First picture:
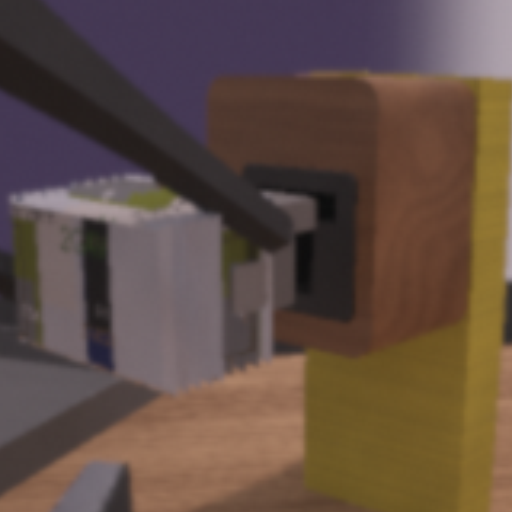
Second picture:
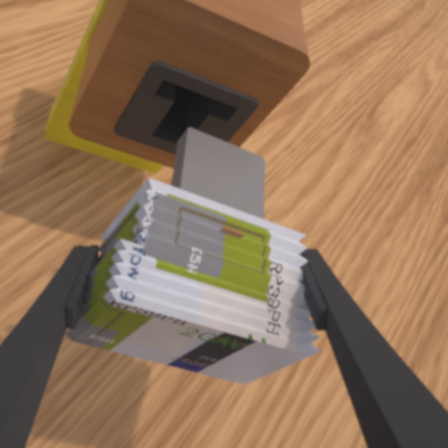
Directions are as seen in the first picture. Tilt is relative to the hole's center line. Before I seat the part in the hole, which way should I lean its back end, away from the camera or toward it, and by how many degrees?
Toward the camera, by 3 degrees.
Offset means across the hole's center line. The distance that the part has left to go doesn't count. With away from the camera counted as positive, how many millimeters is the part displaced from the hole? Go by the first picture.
-8.9 mm
